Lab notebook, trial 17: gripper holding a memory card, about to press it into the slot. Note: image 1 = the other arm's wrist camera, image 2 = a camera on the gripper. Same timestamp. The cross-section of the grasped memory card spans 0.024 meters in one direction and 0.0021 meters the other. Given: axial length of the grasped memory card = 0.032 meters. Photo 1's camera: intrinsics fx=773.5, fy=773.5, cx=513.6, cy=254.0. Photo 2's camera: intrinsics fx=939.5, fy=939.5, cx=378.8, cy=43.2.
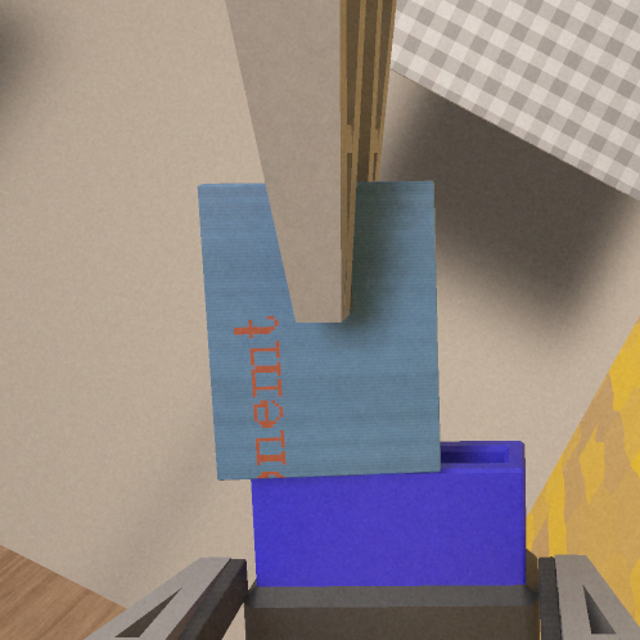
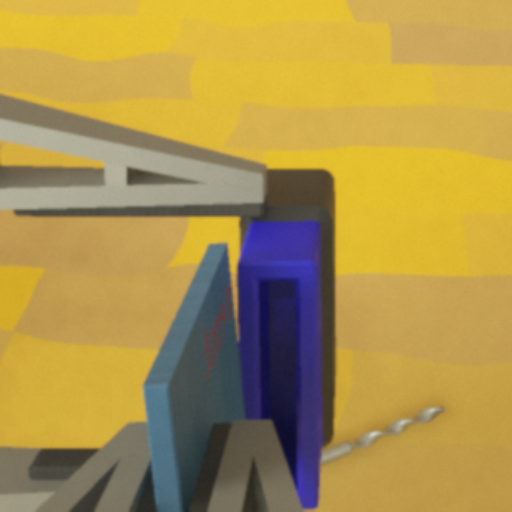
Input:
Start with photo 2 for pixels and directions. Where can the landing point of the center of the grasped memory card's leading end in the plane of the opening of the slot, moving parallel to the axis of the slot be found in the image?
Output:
(229, 341)

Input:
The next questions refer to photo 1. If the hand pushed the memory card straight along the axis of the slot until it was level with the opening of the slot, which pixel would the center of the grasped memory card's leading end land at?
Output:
(331, 474)

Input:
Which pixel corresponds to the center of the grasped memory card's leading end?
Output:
(331, 472)

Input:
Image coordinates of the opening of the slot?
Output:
(393, 454)

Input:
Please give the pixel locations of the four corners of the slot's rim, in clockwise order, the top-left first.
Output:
(287, 448), (504, 447), (504, 460), (277, 462)

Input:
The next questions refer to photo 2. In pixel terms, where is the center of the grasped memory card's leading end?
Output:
(228, 342)

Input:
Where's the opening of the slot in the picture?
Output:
(278, 389)

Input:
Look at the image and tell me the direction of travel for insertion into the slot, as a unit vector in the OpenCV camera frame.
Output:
[-0.03, -0.15, 0.99]

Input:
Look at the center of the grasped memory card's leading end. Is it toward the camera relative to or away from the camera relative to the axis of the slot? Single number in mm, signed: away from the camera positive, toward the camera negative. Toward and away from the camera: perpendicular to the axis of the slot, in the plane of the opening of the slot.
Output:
-4.6

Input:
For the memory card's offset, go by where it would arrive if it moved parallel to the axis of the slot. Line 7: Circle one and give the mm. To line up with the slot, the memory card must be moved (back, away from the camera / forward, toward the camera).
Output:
Back, away from the camera, 4.6 mm

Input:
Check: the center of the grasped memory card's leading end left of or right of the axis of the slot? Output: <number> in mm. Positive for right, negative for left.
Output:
-6.7

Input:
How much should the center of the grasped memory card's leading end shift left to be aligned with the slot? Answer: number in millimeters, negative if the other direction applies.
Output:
-6.7

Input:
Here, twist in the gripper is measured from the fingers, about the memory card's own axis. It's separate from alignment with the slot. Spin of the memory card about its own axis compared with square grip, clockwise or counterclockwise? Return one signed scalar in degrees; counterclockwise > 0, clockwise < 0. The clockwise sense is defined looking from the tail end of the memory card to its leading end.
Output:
+4

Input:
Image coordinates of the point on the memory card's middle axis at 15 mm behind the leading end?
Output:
(206, 412)

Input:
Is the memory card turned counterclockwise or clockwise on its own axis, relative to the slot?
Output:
Counterclockwise

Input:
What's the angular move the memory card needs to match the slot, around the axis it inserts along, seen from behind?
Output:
4 degrees clockwise

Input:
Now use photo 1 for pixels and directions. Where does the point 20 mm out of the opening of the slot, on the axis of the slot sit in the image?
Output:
(388, 287)

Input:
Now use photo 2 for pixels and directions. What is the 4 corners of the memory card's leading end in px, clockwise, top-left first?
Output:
(209, 243), (227, 241), (247, 438), (229, 439)

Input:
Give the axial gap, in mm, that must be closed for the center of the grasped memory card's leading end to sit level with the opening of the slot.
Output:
0.2 mm

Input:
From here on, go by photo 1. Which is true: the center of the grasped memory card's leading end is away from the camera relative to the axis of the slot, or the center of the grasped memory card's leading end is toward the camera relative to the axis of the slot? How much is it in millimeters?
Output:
4.2 mm toward

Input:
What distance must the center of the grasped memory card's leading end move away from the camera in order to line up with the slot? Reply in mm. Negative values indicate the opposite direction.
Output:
+4.2

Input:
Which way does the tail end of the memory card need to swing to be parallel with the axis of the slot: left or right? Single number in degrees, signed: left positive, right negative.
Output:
0
